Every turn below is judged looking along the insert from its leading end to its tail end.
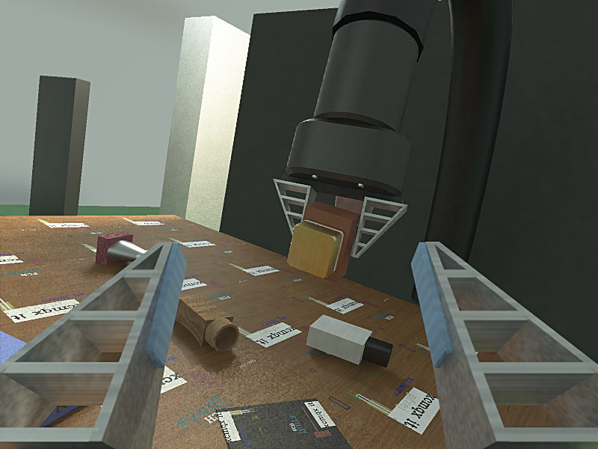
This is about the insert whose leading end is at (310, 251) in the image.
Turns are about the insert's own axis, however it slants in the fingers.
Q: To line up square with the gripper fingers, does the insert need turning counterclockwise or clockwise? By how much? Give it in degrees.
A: counterclockwise, 4°
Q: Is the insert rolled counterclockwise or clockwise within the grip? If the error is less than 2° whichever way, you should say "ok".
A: clockwise
